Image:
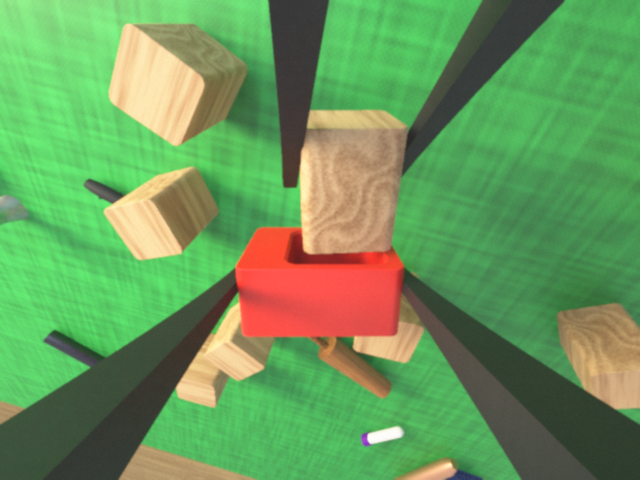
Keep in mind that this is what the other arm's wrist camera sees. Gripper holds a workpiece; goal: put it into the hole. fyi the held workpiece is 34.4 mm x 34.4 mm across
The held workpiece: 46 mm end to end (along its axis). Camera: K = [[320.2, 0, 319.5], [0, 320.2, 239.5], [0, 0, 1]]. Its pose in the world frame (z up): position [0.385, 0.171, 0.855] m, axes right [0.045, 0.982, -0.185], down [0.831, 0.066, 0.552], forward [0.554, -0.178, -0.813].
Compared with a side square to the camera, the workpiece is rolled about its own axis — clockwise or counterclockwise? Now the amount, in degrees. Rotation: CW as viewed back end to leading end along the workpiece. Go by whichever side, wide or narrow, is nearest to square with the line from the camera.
Counterclockwise, 9.5 degrees
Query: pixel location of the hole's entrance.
(334, 244)
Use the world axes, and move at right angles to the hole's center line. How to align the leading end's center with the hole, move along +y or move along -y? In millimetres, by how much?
-y, 3 mm
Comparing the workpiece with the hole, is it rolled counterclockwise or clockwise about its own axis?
Counterclockwise
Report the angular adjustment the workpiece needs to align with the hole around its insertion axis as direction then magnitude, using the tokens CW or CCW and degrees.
CW 4.6
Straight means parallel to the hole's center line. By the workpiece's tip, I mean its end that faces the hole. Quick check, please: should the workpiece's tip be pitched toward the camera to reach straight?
Yes
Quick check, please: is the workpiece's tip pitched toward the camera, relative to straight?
No
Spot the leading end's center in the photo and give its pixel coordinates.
(342, 231)
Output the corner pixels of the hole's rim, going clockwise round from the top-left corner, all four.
(293, 230), (371, 230), (387, 263), (285, 263)
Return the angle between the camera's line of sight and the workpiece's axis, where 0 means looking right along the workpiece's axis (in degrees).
60.9 degrees
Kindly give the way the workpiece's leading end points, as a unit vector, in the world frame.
[1.00, -0.04, 0.06]
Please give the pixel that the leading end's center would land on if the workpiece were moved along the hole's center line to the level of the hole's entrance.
(342, 242)
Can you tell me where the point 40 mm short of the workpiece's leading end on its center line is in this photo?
(347, 135)
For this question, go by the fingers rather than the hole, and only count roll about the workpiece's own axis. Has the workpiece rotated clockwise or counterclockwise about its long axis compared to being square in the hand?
Clockwise
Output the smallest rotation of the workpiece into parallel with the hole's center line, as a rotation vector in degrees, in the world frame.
[-1, -10, 2]
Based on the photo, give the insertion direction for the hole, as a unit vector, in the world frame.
[0.97, 0.00, 0.24]
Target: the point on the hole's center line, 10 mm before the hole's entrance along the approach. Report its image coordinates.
(334, 222)
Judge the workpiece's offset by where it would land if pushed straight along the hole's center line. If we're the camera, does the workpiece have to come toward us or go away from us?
toward us
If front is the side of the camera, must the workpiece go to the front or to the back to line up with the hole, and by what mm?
To the front, 3 mm.
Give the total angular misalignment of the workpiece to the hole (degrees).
10.5 degrees
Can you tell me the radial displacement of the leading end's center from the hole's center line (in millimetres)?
4 mm
